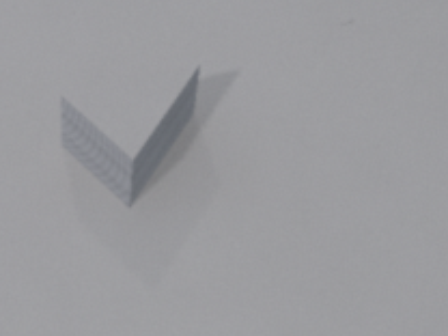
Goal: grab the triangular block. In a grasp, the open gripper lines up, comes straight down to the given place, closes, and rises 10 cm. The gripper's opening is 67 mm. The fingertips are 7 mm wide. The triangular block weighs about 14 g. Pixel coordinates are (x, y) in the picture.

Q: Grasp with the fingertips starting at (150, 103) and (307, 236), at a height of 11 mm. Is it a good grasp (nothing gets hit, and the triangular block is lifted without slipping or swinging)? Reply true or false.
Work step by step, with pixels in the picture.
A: Way in: a finger hits the triangular block at (139, 84).
Answer: false
